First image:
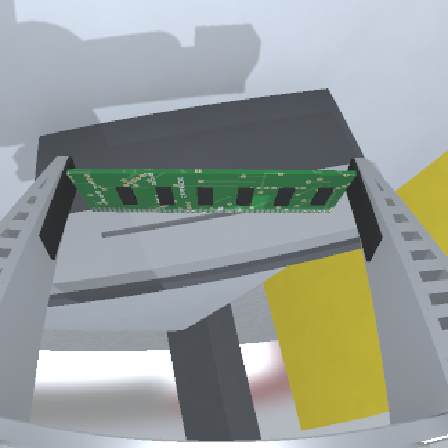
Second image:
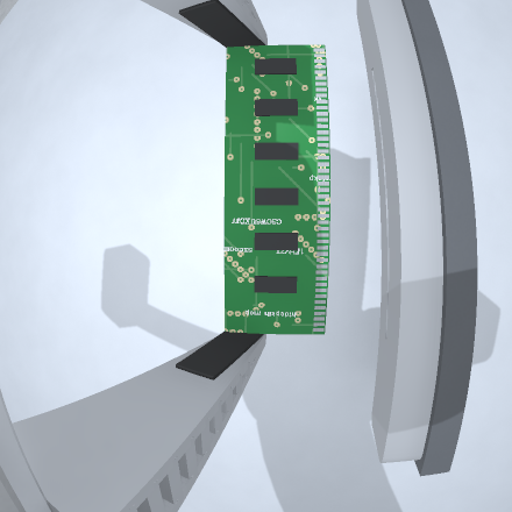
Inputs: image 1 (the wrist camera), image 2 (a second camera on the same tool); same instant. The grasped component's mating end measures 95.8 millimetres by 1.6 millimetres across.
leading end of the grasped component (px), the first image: (211, 211)
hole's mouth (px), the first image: (207, 216)
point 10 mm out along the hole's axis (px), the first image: (207, 205)
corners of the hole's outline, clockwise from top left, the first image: (104, 232), (307, 195), (309, 200), (104, 237)
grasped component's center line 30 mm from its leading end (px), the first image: (211, 175)
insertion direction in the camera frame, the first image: [0.02, 0.56, 0.83]
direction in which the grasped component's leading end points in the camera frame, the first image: [-0.01, 0.45, 0.89]
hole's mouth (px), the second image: (386, 194)
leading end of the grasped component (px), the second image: (330, 189)
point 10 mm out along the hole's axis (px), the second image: (357, 195)
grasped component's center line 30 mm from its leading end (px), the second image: (234, 189)
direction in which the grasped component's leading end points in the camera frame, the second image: [0.99, 0.00, -0.12]
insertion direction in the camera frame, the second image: [0.97, -0.04, -0.24]
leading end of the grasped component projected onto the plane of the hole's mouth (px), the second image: (390, 187)
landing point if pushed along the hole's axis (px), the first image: (212, 233)
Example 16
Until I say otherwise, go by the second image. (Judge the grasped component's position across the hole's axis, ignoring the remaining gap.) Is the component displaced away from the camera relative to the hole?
No
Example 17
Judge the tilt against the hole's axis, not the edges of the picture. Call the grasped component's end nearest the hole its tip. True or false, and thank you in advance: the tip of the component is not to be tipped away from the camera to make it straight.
True
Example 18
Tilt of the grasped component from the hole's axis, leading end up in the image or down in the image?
down
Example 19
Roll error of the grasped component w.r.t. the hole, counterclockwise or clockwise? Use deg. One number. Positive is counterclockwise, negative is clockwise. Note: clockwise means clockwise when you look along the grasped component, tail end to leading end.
-11
